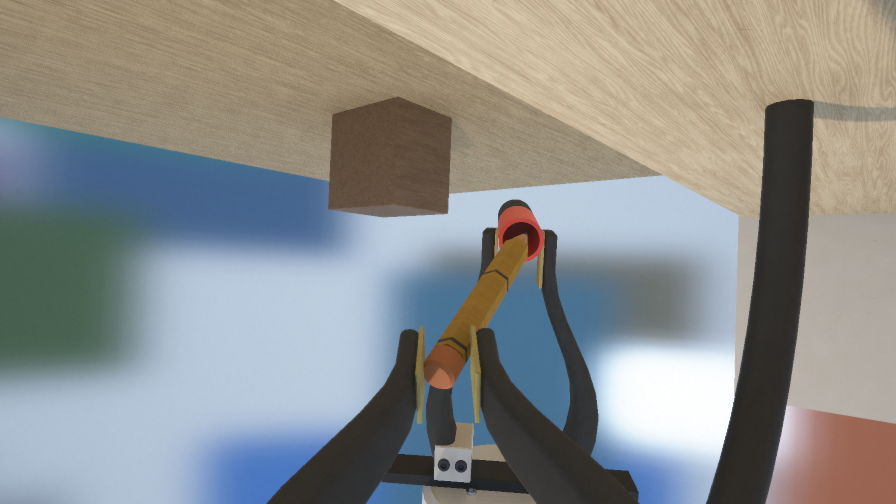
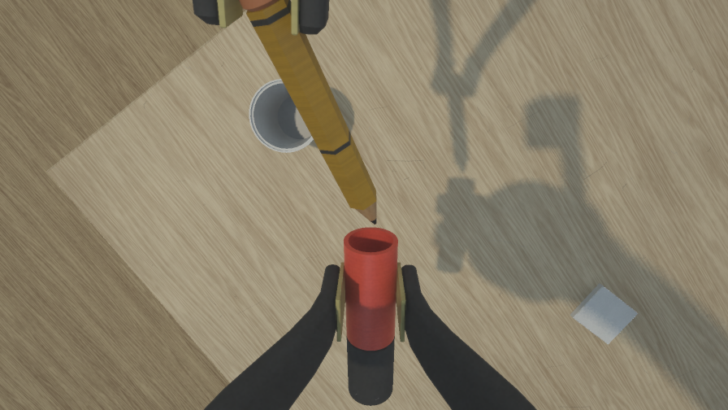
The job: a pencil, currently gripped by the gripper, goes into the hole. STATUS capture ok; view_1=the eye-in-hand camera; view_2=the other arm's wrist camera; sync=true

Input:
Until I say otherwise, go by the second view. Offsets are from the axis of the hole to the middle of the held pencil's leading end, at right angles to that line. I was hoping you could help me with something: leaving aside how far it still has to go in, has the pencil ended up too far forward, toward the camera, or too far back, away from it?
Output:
back

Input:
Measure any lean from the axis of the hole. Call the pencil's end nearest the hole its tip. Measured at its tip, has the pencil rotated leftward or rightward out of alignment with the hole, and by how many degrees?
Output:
Rightward, 19°

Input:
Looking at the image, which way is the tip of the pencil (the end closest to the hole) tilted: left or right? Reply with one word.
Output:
right

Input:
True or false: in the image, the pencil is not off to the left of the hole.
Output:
True

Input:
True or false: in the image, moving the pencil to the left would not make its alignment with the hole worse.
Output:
True

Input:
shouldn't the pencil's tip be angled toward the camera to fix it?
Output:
yes
